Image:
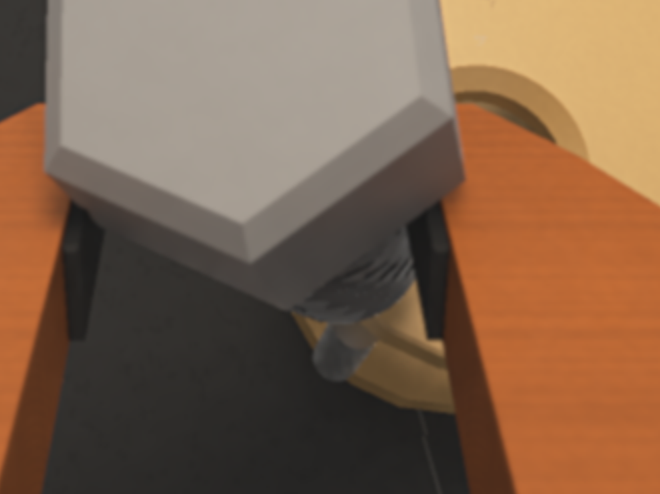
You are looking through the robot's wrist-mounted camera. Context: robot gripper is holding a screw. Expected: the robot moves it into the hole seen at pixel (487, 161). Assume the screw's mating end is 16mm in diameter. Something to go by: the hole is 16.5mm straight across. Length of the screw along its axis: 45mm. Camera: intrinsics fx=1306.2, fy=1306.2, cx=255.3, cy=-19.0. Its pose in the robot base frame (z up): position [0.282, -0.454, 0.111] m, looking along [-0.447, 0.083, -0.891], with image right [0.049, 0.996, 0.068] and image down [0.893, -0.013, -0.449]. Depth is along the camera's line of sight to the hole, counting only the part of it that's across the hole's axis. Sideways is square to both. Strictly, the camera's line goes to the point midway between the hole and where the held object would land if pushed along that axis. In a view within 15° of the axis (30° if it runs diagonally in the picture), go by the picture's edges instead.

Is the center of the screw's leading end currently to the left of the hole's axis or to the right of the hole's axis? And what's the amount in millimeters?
7.8 mm left

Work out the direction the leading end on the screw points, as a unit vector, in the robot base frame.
[0.04, 0.27, -0.96]

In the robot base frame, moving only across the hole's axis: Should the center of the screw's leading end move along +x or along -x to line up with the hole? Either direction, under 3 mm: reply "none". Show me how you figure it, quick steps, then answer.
Move right ≈ 7.8 mm, along [0.57, 0.82, 0.00]
Move to the far side ≈ 16.1 mm, along [-0.82, 0.57, 0.00]
x: 7.8 × 0.57 + 16.1 × -0.82 = -8.8 mm
So: -x

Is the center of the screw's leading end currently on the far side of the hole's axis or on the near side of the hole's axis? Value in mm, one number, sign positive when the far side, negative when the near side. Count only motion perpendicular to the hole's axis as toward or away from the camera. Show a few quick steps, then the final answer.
Leading end at (342, 239), hole at (487, 161)
Gap along the axis ≈ 4.8 mm
Pushed straight in, it lands at (335, 253)
Its miss has a component of 158.1 px to the near side
Scale that way ≈ 9.84 px/mm
Offset = 158.1 / 9.84 = 16.1 mm
So: -16.1

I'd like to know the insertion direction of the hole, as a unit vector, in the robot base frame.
[0.00, 0.00, -1.00]

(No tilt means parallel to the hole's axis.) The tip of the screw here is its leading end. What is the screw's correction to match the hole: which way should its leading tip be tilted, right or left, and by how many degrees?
Left, 14 degrees

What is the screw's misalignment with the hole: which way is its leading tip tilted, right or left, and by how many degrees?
Right, 14 degrees
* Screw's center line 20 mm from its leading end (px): (303, 164)
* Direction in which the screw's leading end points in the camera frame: [0.21, 0.46, 0.86]
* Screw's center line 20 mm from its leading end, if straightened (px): (375, 168)
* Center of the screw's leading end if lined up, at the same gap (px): (498, 144)
